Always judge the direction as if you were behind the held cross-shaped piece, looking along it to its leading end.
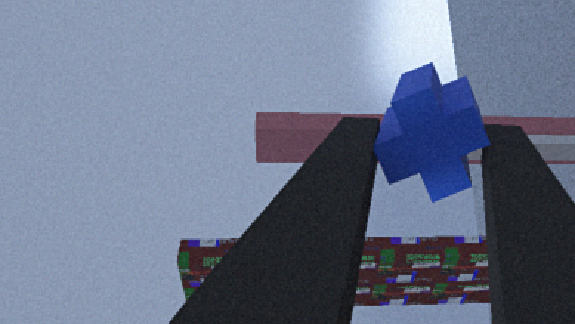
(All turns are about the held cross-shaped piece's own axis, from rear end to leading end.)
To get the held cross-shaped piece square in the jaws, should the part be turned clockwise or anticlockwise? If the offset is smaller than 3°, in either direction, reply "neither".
clockwise

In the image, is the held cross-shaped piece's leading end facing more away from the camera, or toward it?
away

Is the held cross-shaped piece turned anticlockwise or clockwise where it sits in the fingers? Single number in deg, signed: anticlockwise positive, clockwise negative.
25
